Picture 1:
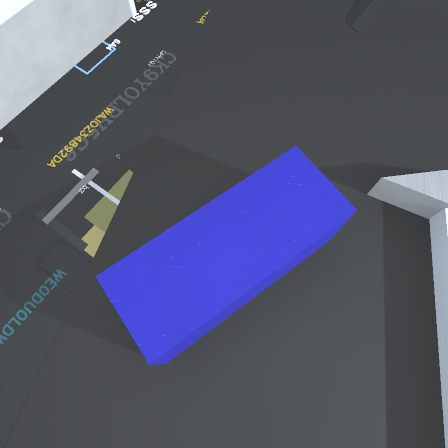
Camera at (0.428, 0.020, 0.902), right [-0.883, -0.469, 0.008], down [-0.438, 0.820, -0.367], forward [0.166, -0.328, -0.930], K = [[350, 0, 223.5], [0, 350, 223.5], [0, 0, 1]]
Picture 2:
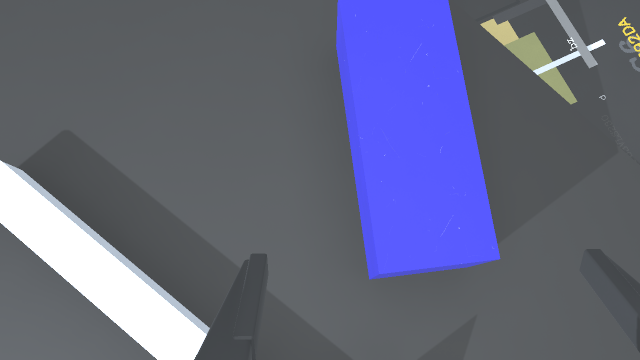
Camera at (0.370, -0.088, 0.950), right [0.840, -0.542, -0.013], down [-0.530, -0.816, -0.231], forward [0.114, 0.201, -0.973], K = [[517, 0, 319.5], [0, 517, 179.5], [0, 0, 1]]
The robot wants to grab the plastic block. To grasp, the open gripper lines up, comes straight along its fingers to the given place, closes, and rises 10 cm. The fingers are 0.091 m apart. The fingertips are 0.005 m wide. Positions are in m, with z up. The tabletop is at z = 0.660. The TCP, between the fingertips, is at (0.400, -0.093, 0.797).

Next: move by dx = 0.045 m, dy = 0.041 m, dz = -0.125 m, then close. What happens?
It's held firmly, and lifts cleanly.

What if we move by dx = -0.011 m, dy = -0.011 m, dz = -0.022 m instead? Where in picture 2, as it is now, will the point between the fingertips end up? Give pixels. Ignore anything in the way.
(403, 315)

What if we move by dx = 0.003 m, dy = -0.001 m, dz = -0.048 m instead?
(409, 270)

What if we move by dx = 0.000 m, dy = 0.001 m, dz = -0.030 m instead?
(407, 266)

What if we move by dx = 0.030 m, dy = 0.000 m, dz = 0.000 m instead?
(506, 206)

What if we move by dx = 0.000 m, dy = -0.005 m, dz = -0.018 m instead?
(422, 279)

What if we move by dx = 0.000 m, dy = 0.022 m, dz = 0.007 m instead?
(383, 194)

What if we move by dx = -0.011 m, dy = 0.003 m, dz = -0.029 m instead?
(377, 278)

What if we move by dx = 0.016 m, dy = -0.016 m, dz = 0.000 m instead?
(501, 277)
